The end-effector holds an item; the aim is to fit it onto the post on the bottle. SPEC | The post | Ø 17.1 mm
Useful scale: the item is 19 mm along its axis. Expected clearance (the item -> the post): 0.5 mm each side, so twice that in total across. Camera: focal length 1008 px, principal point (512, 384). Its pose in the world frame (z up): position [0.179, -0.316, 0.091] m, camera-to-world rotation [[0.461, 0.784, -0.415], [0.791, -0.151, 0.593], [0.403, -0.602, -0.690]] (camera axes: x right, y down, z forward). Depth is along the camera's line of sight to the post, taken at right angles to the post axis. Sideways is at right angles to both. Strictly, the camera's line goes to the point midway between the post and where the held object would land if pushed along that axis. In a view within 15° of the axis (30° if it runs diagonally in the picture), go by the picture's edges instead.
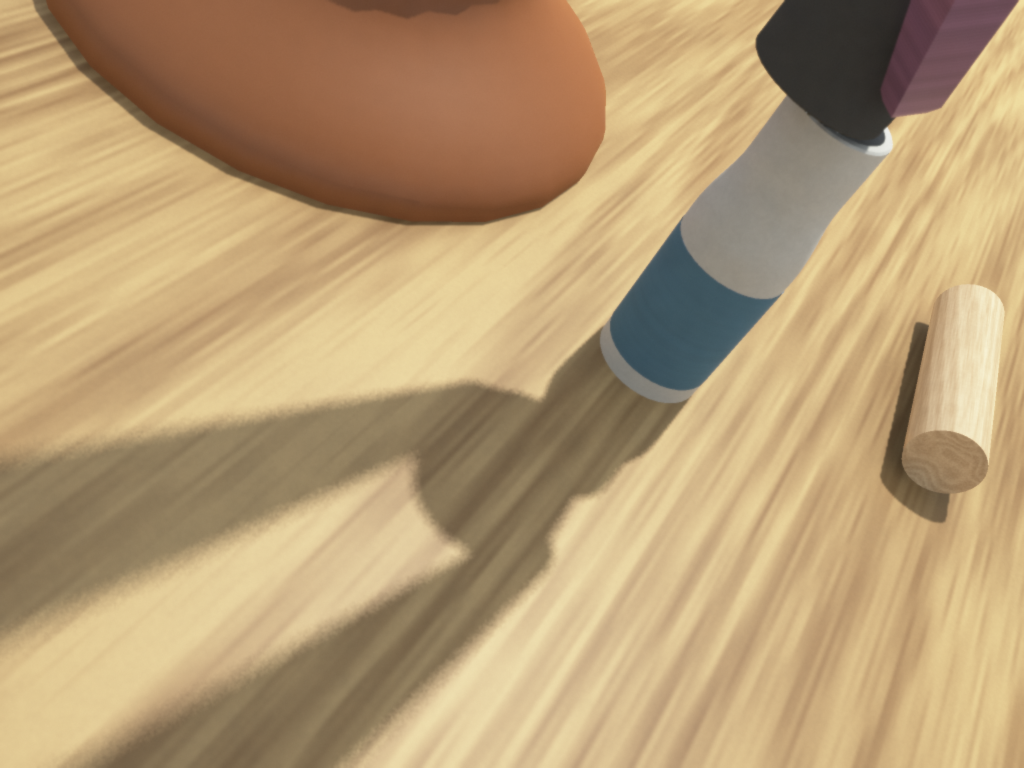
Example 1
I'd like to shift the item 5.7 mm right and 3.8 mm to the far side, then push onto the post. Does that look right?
Not yet. Tilt the item's rear end 4° left and 3° to the near side, pivoting on its bottom. Then make that move, and push it straight on.

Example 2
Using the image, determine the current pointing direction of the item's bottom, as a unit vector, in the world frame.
[-0.04, -0.07, -1.00]

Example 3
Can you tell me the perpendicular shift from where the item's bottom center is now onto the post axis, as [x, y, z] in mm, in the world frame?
[3.1, 6.1, 0.0]

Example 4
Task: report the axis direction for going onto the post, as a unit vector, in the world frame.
[0.00, 0.00, -1.00]

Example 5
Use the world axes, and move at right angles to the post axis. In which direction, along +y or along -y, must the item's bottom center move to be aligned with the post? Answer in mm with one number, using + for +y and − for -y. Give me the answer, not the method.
6.1
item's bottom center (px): (817, 85)
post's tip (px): (845, 113)
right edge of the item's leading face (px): (877, 136)
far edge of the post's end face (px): (858, 96)
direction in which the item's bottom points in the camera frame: [-0.47, 0.58, 0.66]
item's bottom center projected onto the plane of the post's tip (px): (807, 98)
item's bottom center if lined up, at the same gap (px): (855, 100)
